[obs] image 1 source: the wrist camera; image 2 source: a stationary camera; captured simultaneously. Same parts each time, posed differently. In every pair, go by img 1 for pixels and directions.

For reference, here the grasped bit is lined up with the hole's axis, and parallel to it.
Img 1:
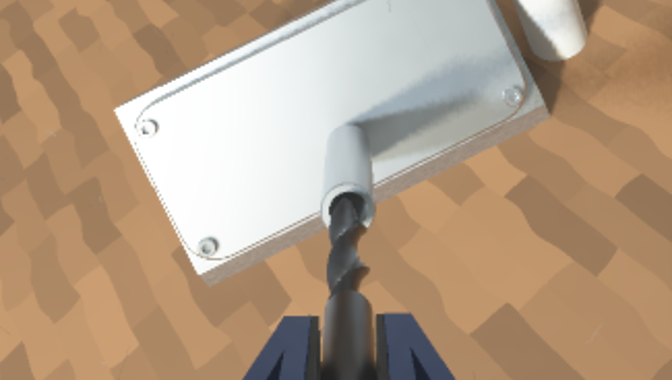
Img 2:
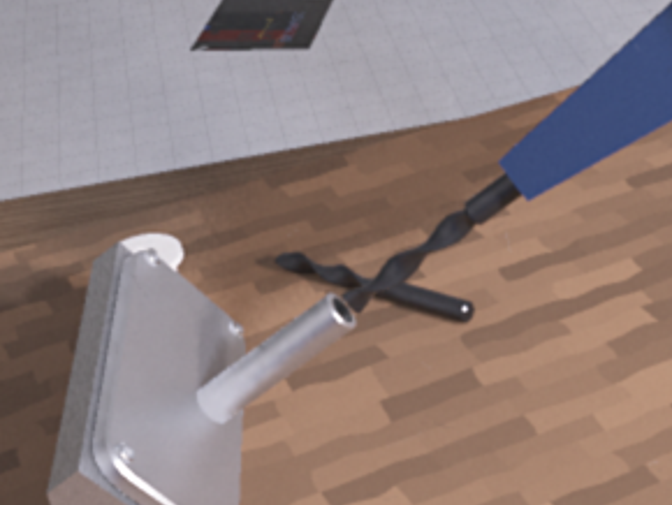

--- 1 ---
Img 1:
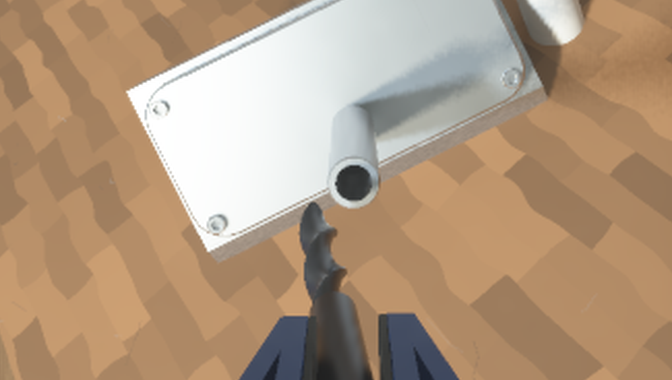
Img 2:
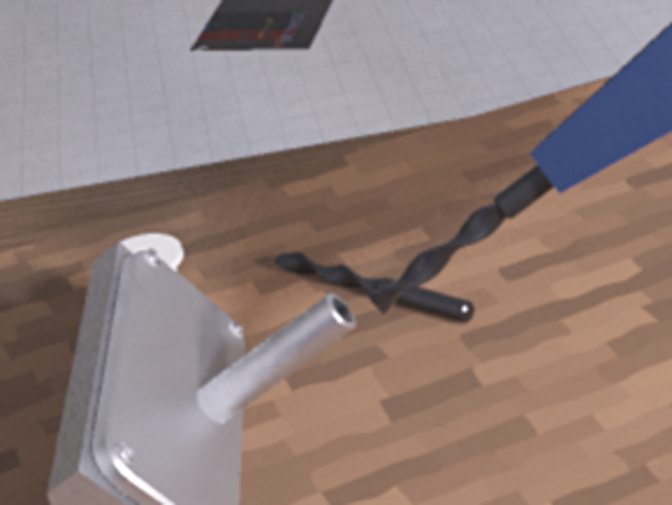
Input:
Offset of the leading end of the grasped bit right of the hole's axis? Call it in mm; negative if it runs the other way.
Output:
-8
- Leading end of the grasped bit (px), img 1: [316, 219]

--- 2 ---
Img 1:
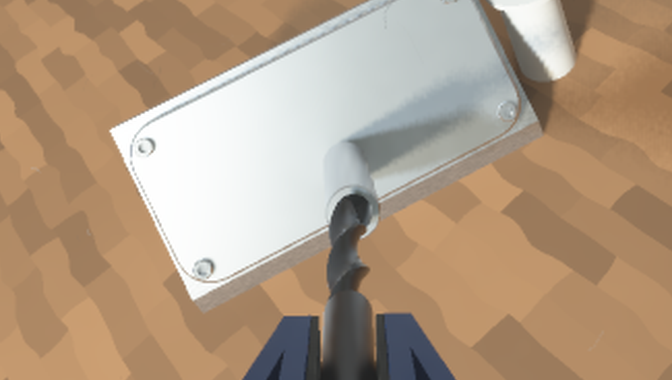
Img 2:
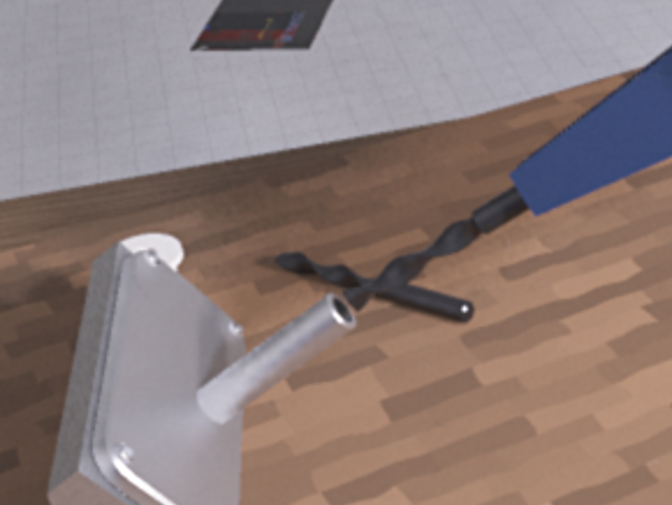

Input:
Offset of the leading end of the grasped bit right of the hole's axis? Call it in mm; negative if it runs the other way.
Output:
-1
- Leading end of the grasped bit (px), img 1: [348, 215]

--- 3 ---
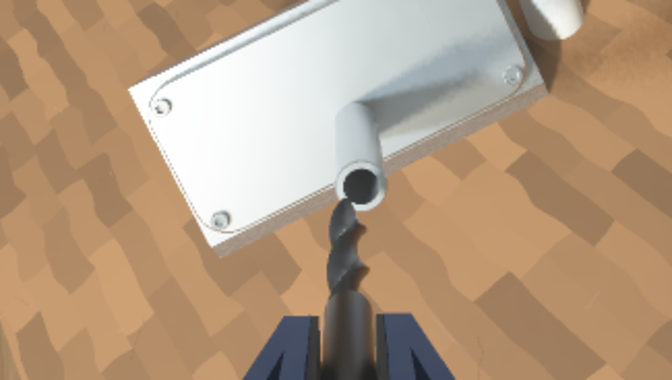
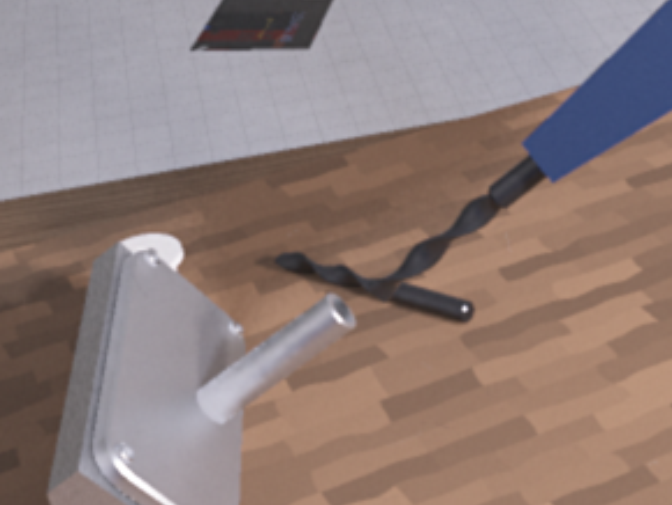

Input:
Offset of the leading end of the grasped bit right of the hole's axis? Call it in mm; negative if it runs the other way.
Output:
-3
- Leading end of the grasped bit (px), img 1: [348, 215]
